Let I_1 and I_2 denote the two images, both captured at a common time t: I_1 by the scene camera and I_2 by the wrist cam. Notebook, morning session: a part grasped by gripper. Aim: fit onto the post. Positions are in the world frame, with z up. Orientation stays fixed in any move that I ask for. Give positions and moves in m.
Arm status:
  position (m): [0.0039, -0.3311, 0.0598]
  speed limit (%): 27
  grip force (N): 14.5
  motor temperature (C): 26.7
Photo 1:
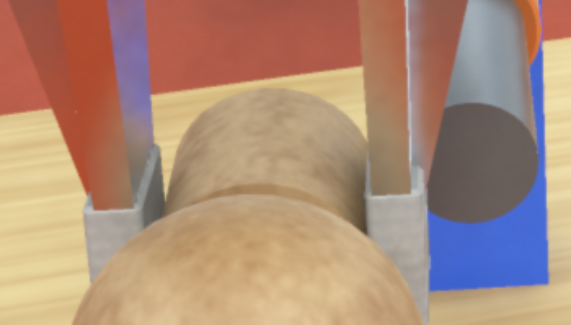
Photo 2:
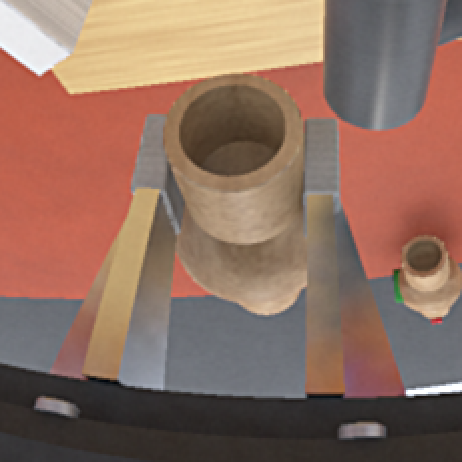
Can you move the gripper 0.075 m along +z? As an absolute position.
[0.0039, -0.3311, 0.1348]
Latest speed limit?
27%
